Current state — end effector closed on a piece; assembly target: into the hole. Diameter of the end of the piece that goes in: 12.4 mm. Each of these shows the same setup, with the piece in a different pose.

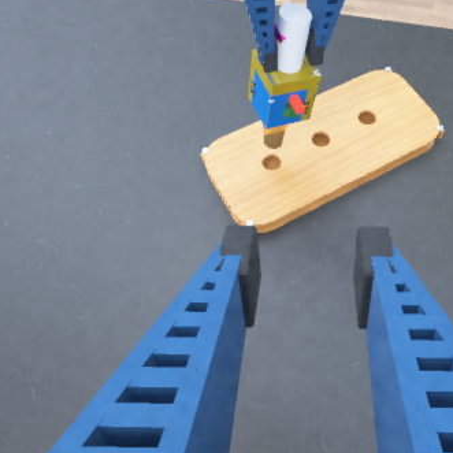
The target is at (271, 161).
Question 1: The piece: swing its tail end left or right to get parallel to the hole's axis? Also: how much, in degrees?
10° left

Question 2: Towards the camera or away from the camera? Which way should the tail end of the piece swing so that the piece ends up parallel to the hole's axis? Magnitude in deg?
3° towards
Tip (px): (272, 141)
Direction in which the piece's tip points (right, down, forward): [-0.19, 0.44, 0.88]

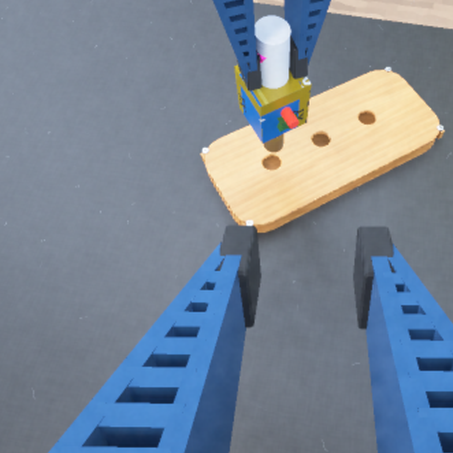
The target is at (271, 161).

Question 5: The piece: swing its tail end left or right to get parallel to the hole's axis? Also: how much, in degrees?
2° left

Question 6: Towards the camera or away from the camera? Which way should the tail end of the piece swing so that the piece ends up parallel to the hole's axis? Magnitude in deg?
6° away
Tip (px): (273, 144)
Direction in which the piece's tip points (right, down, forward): [-0.07, 0.29, 0.95]

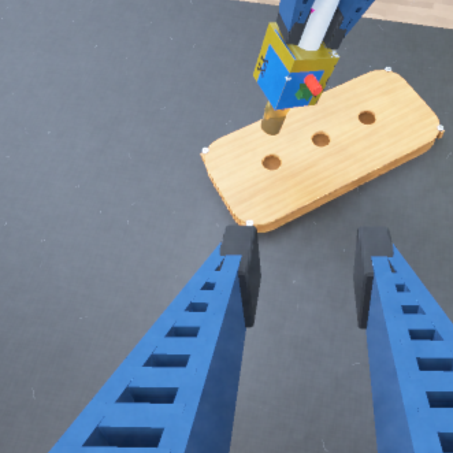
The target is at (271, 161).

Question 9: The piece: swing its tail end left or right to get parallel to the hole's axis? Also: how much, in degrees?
20° left

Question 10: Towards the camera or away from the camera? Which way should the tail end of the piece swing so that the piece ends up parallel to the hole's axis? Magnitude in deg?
5° towards
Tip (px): (270, 128)
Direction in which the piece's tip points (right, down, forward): [-0.36, 0.47, 0.81]

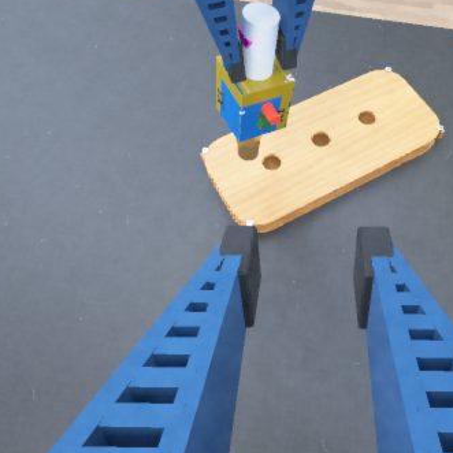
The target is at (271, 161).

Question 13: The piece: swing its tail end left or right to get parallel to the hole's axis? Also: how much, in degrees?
10° left

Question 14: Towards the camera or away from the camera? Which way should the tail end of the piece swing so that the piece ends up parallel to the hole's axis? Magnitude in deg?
2° towards
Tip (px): (247, 153)
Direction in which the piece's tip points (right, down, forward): [-0.18, 0.43, 0.88]

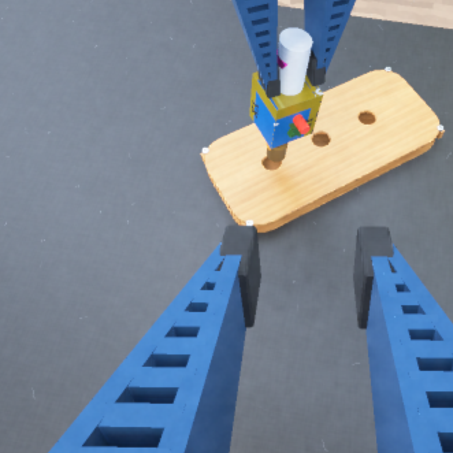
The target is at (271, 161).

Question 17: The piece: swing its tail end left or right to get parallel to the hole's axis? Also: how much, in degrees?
8° left

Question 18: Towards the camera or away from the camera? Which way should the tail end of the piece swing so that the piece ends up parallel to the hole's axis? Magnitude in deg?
1° away
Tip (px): (275, 154)
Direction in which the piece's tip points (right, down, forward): [-0.17, 0.38, 0.91]

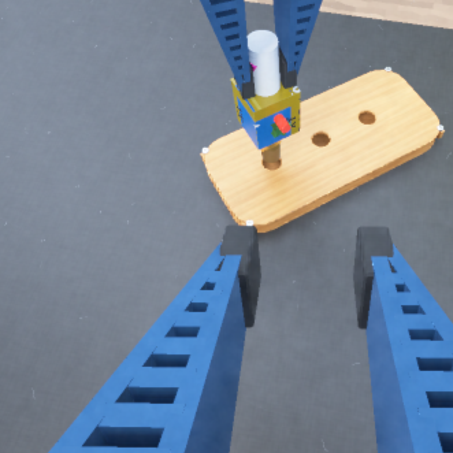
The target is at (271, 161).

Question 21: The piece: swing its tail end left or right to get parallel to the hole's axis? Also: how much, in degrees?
0°

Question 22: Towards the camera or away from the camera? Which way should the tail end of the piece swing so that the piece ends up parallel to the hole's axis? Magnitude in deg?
0°
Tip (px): (271, 155)
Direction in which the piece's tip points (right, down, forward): [-0.02, 0.39, 0.92]

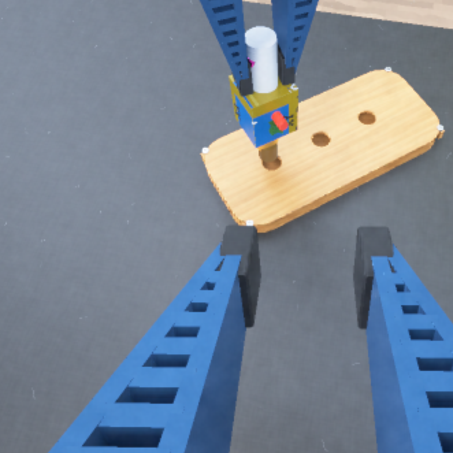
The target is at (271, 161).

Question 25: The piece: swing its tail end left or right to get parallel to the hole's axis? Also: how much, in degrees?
1° left

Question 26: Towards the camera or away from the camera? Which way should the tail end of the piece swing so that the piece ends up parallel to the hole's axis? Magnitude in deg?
1° towards
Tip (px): (268, 155)
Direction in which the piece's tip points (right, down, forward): [-0.04, 0.41, 0.91]

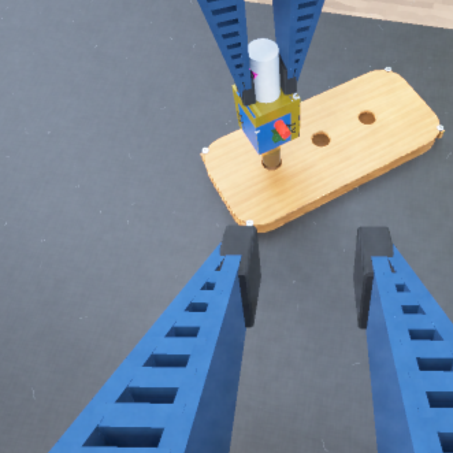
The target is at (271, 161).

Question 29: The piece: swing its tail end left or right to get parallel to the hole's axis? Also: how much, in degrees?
0°

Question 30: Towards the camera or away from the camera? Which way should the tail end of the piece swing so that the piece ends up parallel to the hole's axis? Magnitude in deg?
0°
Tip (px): (271, 159)
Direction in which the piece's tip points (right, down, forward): [-0.02, 0.39, 0.92]
